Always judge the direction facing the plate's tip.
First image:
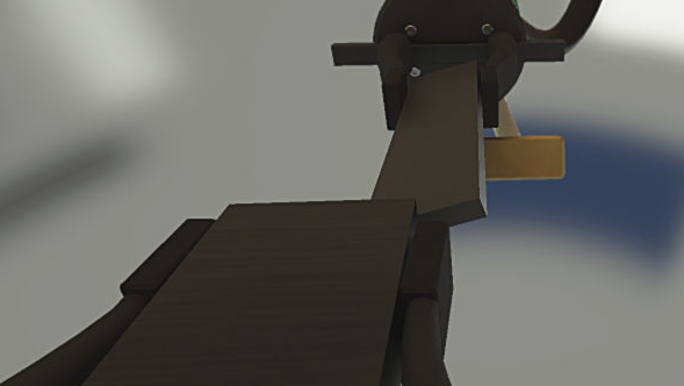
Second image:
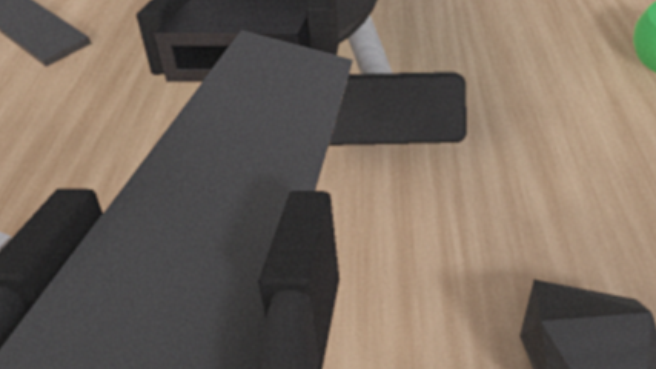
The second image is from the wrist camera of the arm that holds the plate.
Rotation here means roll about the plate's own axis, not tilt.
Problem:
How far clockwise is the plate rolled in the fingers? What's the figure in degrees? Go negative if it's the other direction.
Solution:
-17
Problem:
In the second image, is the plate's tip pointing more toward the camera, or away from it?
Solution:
Away
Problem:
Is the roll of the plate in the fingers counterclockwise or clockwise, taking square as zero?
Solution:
Counterclockwise
